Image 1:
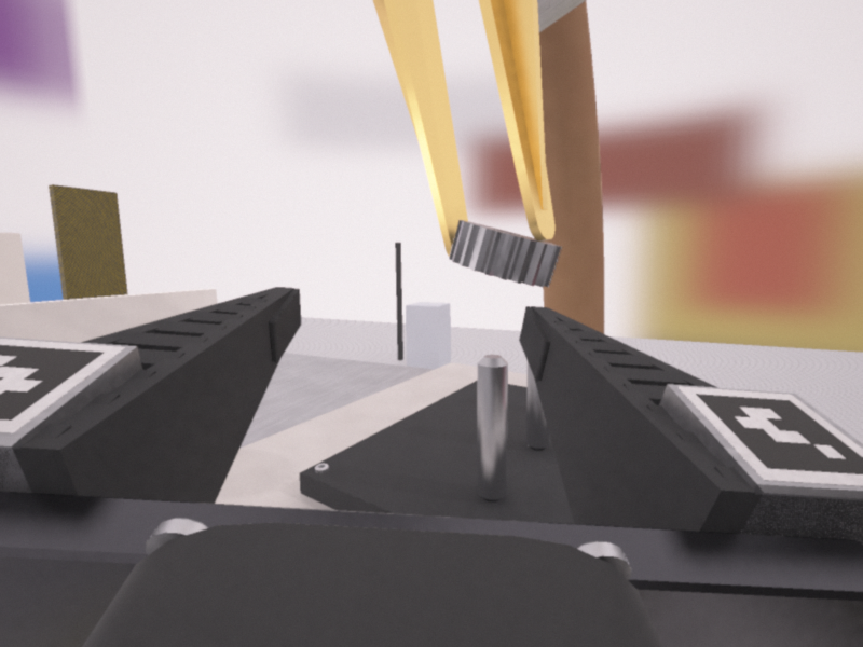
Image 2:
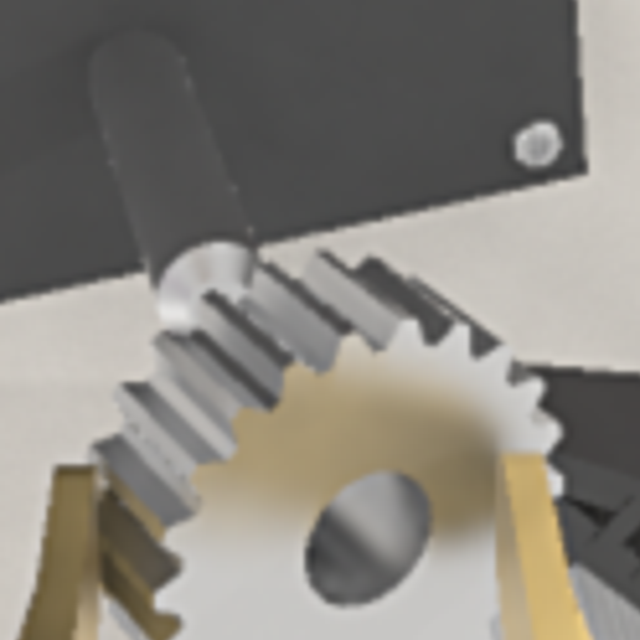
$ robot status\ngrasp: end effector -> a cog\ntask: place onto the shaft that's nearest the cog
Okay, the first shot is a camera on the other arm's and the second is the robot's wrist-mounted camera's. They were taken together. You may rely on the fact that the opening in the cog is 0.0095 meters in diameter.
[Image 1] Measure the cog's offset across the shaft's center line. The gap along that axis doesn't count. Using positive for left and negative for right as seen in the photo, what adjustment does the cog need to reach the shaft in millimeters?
+1.4 mm
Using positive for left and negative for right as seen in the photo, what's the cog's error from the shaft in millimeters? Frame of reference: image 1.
-1.4 mm
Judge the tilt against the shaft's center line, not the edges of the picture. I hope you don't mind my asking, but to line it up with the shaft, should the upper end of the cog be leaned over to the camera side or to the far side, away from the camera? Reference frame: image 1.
Far side
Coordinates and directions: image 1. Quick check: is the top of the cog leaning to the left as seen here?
No.
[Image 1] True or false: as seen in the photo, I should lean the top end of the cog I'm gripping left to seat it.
True
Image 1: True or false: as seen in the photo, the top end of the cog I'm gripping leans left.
False
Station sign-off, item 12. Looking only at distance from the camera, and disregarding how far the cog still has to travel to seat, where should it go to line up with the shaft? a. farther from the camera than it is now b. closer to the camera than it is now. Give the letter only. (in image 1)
b
